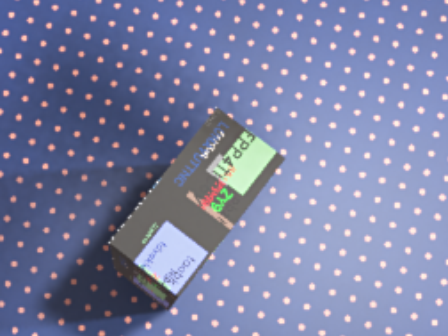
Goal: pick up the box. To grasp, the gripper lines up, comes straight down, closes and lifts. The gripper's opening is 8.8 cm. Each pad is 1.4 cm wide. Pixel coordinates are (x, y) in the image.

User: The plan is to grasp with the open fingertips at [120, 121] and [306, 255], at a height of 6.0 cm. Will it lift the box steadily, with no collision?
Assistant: Yes
